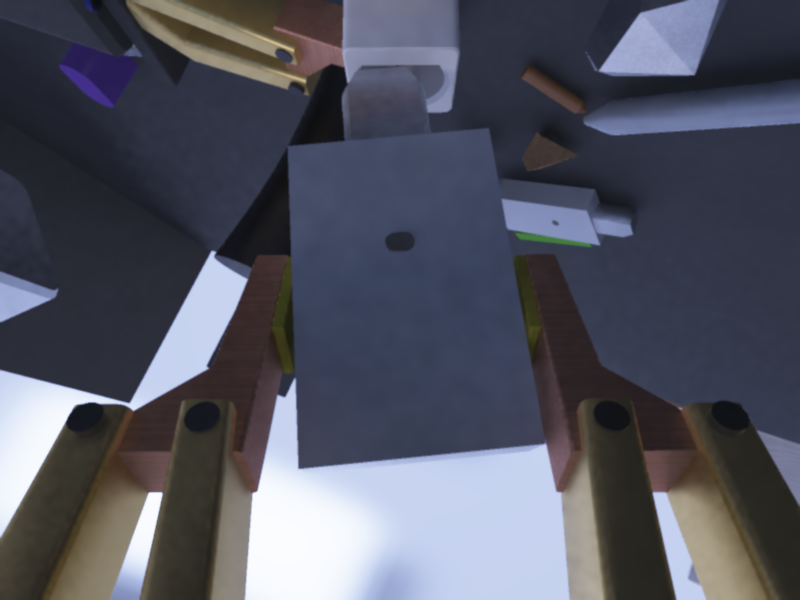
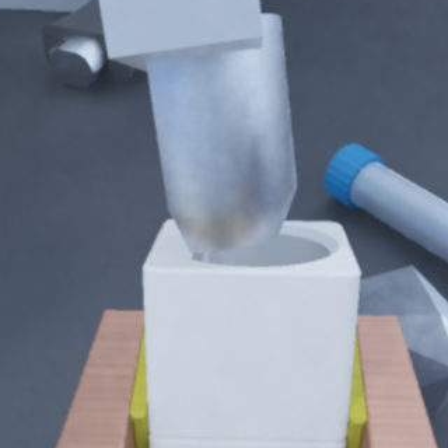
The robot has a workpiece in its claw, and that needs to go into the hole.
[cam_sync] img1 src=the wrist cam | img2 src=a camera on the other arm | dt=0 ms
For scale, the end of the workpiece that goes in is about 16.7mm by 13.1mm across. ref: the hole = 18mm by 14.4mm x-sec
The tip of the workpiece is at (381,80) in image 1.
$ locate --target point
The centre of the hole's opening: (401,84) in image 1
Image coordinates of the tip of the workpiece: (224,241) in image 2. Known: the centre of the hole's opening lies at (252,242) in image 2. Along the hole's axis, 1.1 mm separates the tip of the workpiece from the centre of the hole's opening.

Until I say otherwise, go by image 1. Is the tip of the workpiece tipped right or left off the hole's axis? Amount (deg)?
Left, 5 degrees
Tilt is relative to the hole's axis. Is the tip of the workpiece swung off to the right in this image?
No.
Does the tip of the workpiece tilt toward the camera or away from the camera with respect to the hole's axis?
Away
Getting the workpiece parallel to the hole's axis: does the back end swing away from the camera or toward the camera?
Away
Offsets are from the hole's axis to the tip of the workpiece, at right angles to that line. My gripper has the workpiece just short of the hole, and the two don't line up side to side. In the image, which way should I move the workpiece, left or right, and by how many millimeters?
Right, 4.1 mm
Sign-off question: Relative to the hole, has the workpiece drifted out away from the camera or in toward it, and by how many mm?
In toward the camera, 2.9 mm
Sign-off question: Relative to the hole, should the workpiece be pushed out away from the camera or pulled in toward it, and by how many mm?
Out away from the camera, 2.9 mm
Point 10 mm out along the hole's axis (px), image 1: (401,128)
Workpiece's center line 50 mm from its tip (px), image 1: (406,312)
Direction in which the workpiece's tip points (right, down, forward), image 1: [-0.10, -0.94, 0.34]
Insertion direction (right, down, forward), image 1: [0.00, -0.98, 0.20]
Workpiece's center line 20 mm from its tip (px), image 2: (199,43)
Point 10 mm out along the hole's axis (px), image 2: (254,152)
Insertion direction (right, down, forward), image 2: [-0.01, 0.91, 0.42]
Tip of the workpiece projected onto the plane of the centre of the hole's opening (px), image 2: (224,251)
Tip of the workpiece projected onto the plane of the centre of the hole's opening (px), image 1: (381,75)
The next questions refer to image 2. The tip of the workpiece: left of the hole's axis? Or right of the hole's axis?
Left
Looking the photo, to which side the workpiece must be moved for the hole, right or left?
Right
